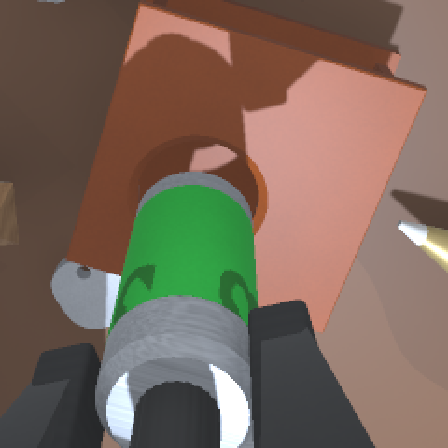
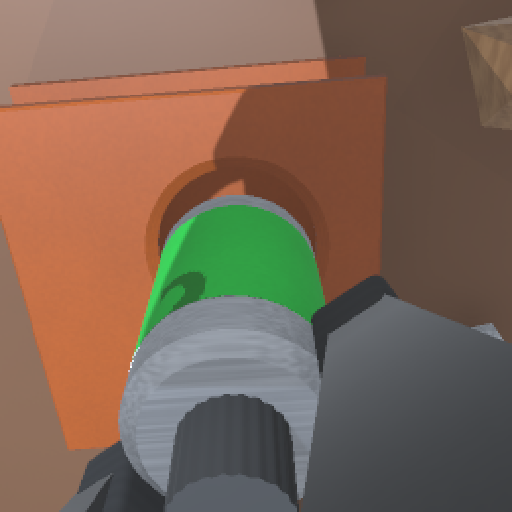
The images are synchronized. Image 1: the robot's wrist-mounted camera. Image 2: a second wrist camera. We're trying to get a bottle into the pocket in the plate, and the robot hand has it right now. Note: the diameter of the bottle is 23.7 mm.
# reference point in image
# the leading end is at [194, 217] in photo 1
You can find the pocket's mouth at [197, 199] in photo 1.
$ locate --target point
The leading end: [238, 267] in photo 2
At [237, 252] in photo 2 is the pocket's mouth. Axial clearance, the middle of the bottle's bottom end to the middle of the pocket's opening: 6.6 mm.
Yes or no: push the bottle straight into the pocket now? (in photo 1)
Yes. It's lined up and straight, so guide it straight in.
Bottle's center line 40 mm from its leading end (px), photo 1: [180, 381]
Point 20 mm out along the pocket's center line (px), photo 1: [192, 260]
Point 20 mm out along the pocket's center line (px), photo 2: [236, 305]
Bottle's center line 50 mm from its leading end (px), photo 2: [233, 470]
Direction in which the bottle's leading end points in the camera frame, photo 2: [-0.01, -0.57, 0.82]
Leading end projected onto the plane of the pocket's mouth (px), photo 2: [238, 251]
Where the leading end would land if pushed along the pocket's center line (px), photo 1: [196, 199]
